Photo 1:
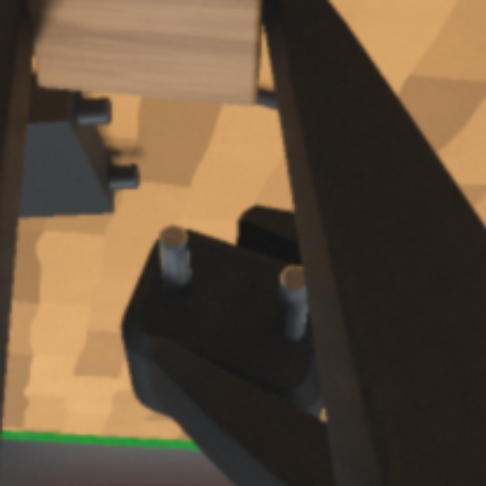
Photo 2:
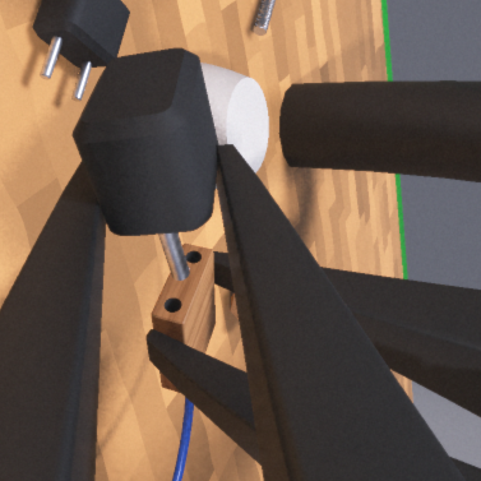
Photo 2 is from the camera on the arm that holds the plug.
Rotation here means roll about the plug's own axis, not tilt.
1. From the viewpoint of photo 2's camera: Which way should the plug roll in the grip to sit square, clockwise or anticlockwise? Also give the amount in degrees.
10 degrees anticlockwise
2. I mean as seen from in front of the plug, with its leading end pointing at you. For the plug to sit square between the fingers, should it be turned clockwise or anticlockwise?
Clockwise
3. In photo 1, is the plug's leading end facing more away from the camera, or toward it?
Toward
